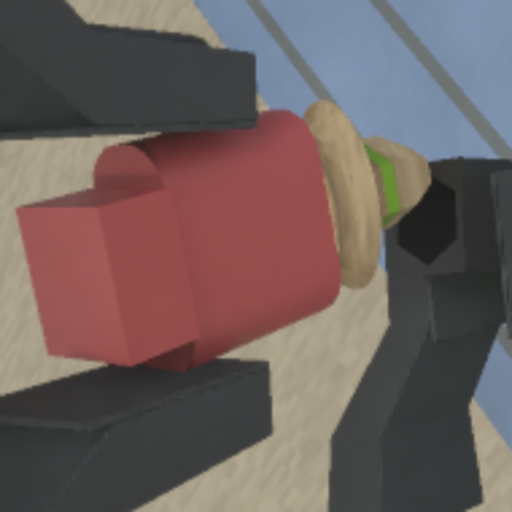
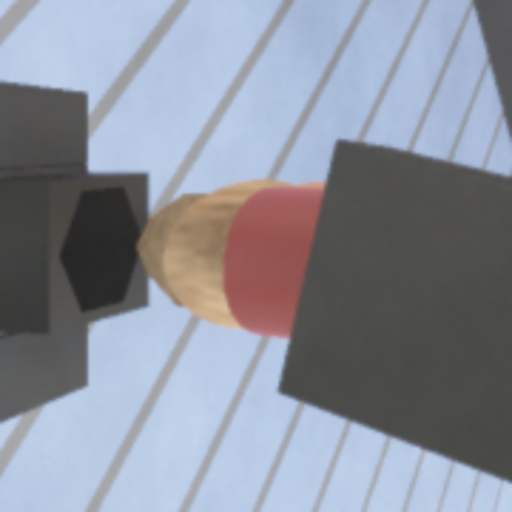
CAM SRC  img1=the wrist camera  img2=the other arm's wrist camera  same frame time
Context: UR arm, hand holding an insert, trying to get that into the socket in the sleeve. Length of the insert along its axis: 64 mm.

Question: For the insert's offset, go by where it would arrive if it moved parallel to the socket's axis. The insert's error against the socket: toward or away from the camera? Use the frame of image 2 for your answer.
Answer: Away

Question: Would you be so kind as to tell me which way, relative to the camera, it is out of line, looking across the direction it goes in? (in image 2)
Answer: Away from the camera

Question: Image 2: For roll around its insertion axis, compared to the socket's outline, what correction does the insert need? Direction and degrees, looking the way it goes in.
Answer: Counterclockwise 5°

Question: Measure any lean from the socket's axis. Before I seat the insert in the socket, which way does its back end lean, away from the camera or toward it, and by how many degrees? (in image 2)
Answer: Toward the camera, by 15 degrees.

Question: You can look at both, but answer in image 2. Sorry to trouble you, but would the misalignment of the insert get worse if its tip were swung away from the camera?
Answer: Yes

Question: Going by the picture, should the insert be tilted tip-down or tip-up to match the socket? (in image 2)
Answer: tip-down

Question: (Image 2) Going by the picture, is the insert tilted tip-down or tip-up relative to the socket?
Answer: tip-up

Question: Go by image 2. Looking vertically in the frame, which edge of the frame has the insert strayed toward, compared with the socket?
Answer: The top edge

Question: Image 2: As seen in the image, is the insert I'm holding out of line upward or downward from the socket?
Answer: upward
